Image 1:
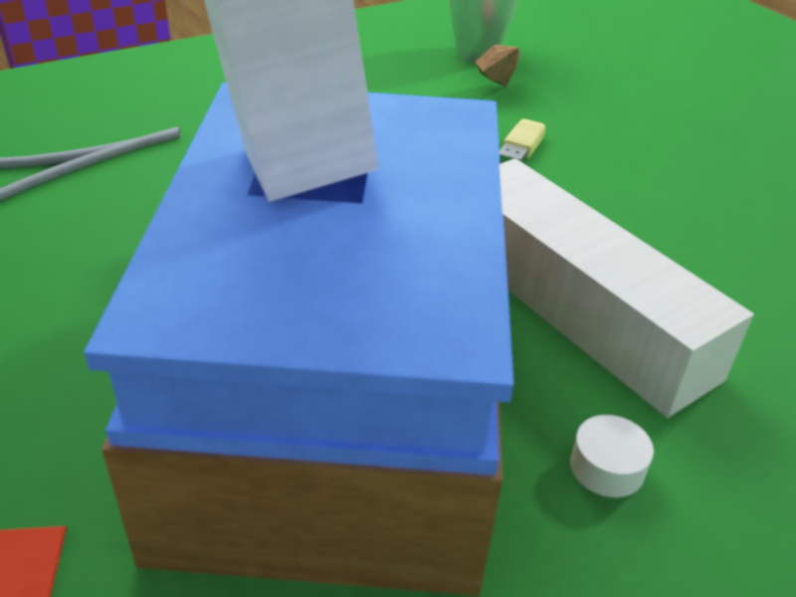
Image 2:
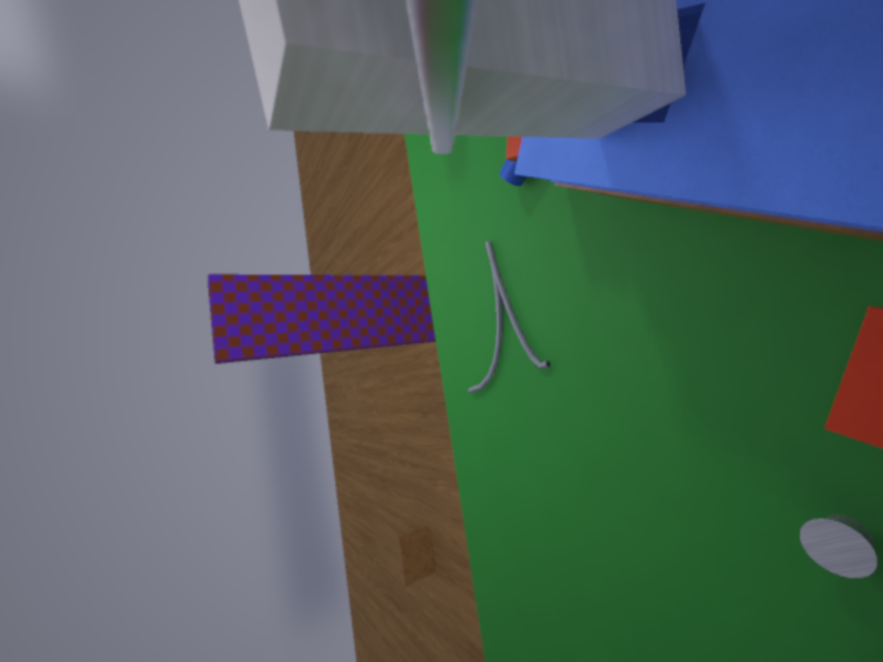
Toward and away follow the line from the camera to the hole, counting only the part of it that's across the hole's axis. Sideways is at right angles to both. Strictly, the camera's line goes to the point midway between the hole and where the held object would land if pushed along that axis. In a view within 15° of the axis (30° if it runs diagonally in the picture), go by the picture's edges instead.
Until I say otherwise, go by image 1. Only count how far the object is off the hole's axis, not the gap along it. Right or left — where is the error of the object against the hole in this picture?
Left

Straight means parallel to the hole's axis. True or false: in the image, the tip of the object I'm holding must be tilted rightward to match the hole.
False

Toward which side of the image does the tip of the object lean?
Right

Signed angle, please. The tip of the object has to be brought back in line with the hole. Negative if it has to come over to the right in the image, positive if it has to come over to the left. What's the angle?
9°

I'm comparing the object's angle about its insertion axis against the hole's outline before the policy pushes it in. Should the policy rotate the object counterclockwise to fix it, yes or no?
No.

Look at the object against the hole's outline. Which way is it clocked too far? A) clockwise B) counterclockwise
B

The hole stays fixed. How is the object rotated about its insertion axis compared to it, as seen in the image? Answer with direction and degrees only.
counterclockwise 24 degrees
